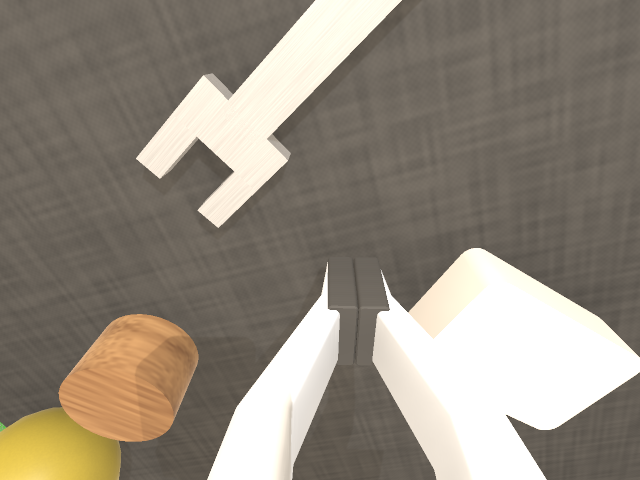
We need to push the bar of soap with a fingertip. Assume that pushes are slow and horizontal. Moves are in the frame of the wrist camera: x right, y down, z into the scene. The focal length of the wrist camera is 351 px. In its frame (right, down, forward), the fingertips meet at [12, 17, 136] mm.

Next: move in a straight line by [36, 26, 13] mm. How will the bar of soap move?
It slides, and turns counterclockwise by about 20° (seen from above).

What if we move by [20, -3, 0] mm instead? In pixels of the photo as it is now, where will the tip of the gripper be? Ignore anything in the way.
[402, 275]

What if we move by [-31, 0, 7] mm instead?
[275, 281]

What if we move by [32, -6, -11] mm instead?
[443, 269]
